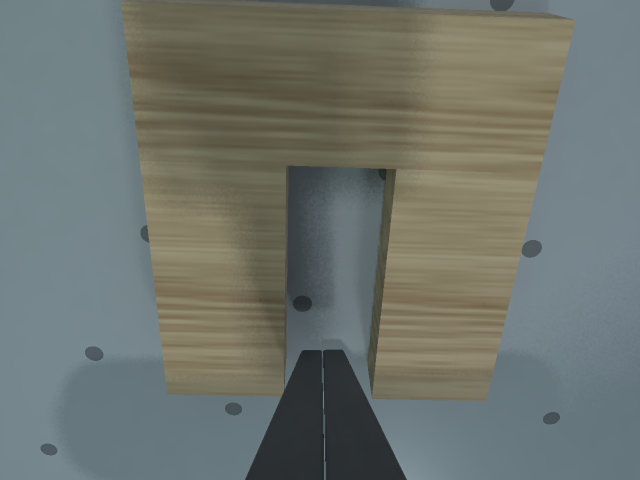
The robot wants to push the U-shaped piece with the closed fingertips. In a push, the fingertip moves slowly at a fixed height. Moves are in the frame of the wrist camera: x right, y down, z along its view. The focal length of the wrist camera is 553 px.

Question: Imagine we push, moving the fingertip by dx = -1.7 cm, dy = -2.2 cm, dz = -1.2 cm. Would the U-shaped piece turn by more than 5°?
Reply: Yes

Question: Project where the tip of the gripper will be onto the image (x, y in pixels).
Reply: (248, 273)

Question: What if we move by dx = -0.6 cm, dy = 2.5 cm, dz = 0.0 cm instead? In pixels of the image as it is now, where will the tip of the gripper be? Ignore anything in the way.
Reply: (297, 457)

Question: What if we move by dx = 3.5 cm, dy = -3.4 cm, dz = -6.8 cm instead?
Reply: (595, 208)

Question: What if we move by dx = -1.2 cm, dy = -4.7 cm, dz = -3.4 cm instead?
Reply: (257, 151)
